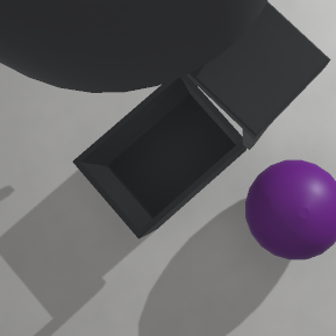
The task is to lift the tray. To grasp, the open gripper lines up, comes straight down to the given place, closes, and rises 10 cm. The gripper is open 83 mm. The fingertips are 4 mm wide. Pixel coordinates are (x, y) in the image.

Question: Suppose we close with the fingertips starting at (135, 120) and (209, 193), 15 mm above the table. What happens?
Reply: It's held firmly, and lifts cleanly.
